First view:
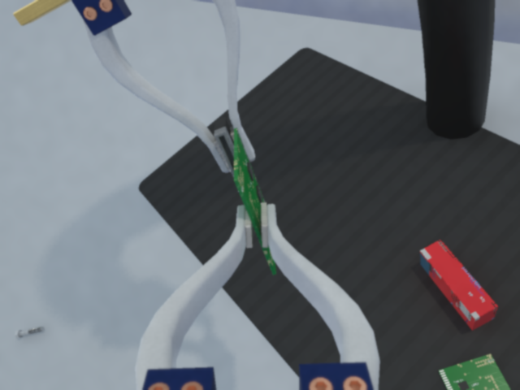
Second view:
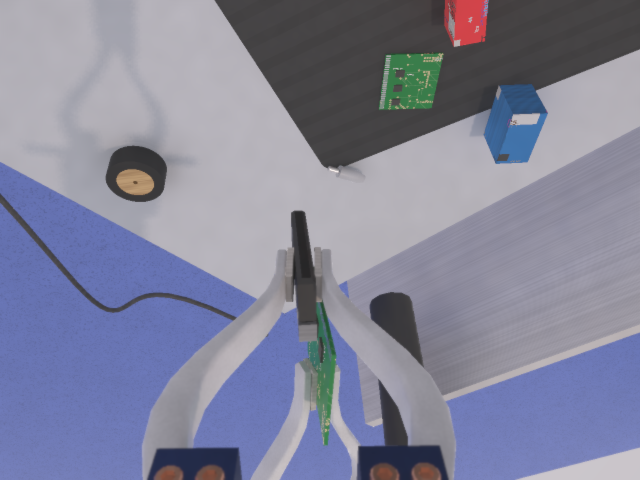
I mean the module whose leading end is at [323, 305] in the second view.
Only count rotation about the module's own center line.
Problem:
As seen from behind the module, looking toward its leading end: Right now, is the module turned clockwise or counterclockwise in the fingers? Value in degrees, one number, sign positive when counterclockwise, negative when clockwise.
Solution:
+15
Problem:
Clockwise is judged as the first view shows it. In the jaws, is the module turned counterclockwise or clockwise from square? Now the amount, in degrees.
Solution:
counterclockwise, 15 deg
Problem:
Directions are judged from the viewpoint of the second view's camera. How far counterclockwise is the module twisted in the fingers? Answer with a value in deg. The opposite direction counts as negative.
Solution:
-15
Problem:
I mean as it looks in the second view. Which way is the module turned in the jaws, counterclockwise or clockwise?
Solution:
clockwise
